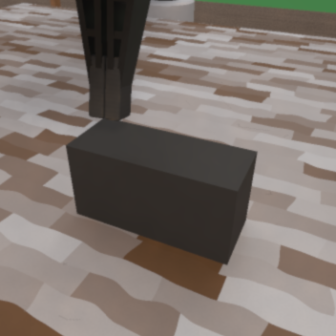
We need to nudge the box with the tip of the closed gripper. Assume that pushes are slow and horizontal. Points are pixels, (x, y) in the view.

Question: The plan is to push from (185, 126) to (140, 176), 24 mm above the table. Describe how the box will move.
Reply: It slides, and turns counterclockwise by about 25° (seen from above).
